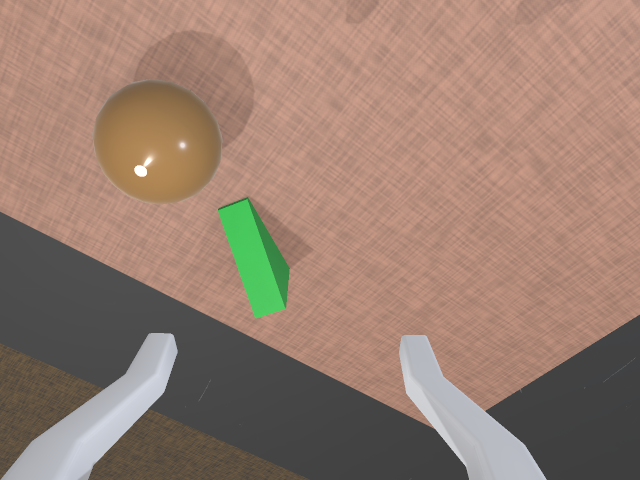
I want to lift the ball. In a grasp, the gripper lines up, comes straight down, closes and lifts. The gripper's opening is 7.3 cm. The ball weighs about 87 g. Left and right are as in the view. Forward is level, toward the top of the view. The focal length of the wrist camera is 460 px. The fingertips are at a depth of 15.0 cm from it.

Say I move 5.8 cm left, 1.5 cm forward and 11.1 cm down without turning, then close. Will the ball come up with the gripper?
No
